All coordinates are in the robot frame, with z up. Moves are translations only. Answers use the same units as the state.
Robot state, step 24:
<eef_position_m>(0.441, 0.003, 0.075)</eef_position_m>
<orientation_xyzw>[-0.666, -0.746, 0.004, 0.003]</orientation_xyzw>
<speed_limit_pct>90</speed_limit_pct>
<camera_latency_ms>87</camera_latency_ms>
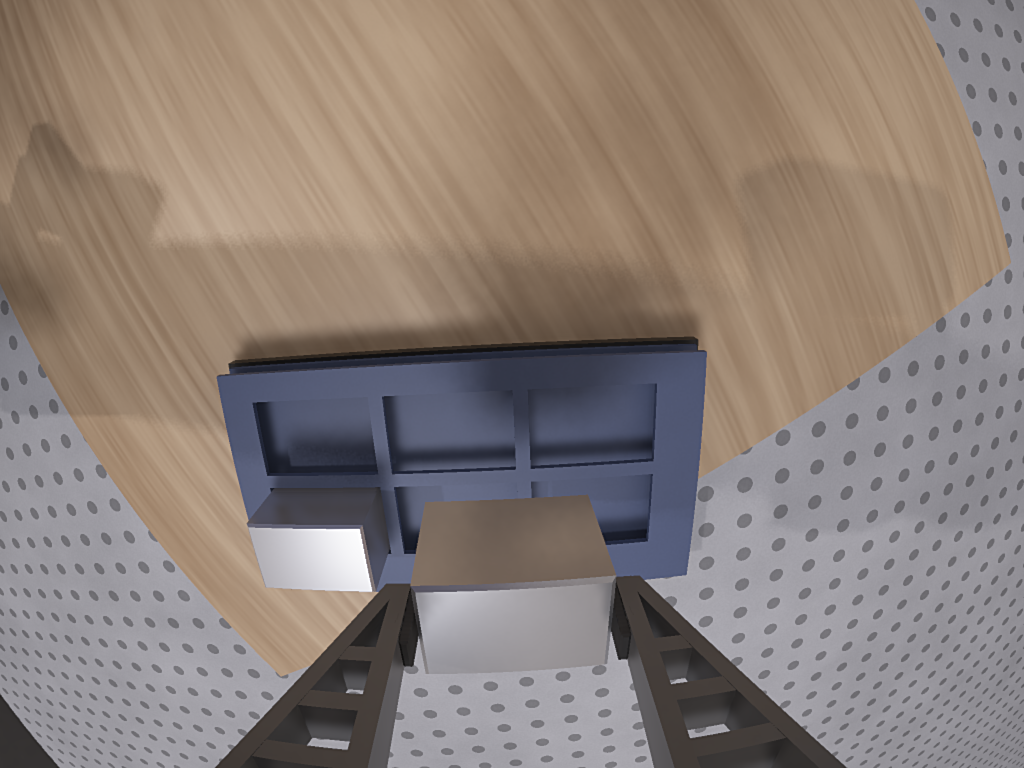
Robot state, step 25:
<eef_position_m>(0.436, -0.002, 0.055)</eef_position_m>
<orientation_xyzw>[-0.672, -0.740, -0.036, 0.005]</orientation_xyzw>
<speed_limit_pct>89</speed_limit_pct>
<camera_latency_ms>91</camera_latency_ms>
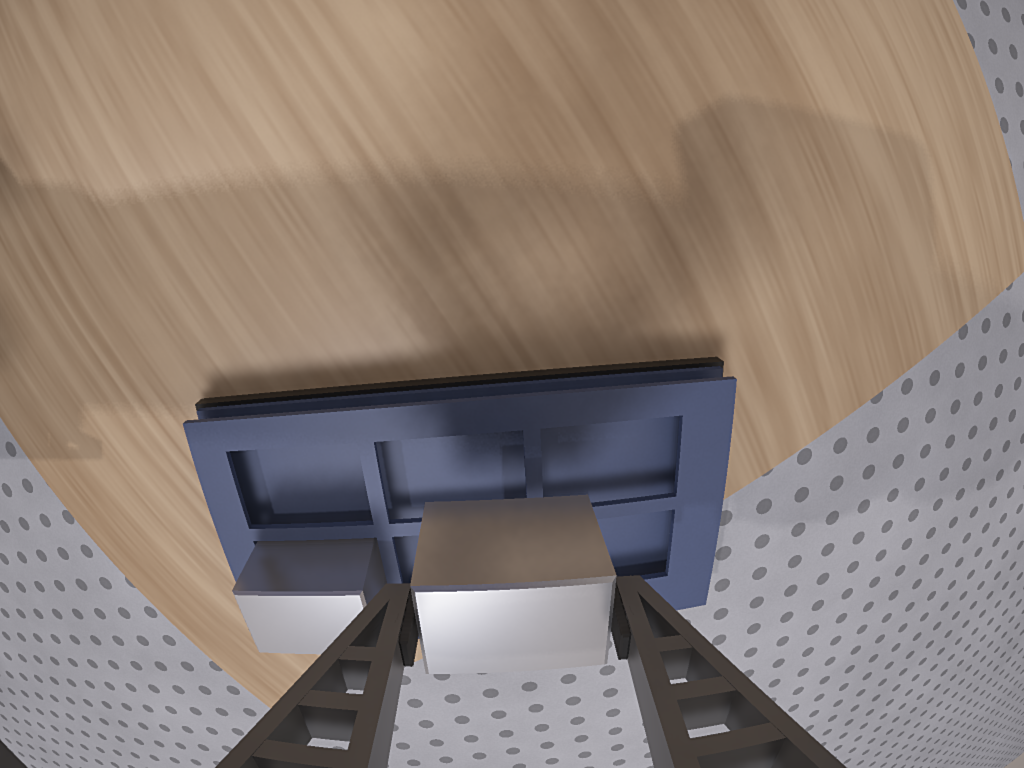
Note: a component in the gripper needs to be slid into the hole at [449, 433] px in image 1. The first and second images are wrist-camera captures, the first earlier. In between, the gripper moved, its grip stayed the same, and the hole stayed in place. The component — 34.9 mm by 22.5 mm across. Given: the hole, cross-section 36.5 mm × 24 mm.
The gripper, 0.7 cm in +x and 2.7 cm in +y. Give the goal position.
(0.443, 0.025, 0.055)
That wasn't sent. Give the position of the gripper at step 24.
(0.441, 0.003, 0.075)
